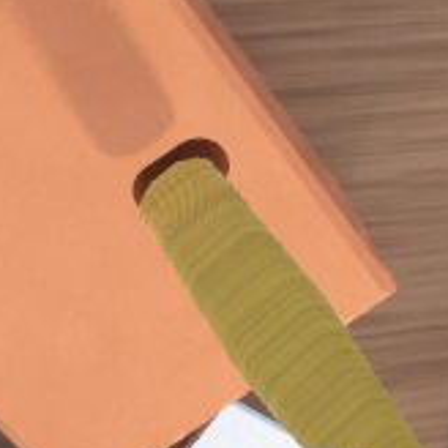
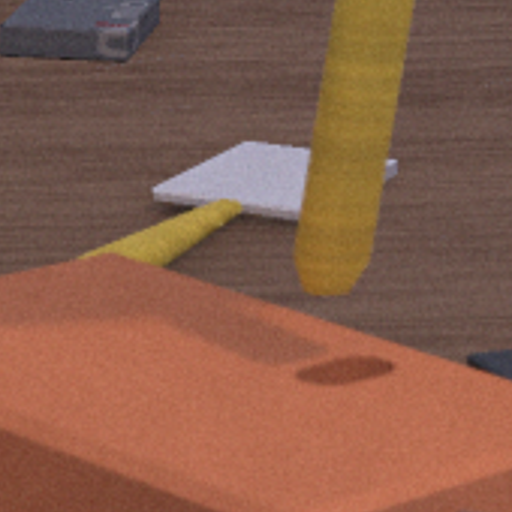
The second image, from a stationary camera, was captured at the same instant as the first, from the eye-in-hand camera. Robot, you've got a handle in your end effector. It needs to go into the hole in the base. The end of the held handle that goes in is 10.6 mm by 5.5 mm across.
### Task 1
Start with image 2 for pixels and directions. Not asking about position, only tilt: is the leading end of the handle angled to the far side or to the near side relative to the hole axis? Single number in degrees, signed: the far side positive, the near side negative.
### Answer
-3

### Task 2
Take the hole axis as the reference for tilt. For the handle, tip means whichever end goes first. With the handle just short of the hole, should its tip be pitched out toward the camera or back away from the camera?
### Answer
Back away from the camera

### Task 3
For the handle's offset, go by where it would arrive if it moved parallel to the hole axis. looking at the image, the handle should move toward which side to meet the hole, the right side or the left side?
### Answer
the right side

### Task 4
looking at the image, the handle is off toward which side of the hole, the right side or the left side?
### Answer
the left side

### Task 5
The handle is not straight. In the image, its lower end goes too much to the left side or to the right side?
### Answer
left

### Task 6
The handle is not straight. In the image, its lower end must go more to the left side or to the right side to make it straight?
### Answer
right

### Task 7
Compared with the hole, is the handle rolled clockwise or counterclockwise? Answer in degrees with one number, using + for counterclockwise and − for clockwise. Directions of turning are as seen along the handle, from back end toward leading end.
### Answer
3

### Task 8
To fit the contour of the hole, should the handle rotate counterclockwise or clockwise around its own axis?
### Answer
clockwise

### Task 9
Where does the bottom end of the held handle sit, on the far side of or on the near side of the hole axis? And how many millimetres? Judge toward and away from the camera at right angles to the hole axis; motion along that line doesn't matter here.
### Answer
far side, 2.8 mm

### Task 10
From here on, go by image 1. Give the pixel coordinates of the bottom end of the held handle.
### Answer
(171, 182)

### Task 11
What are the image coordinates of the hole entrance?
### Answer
(181, 178)

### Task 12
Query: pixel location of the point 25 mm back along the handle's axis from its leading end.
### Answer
(229, 261)

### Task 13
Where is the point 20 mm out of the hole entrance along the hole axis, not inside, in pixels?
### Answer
(198, 243)

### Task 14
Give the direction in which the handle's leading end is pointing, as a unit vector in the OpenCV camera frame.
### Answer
[-0.46, -0.31, 0.83]

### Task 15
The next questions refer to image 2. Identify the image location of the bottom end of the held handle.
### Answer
(325, 290)

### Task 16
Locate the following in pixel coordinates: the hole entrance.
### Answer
(345, 370)

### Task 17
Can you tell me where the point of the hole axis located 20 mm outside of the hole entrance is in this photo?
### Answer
(350, 204)

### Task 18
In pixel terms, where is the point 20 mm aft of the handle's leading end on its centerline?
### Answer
(354, 123)

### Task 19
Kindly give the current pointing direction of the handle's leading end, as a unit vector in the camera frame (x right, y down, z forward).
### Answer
[-0.18, 0.97, 0.18]

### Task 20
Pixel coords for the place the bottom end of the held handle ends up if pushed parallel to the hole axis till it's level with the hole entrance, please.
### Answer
(324, 363)

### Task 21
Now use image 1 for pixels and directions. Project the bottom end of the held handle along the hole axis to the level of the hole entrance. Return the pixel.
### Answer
(164, 156)

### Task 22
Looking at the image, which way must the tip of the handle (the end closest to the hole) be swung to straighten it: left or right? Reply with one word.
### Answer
right

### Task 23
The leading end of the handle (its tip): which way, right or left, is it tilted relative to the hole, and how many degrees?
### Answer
Left, 9°
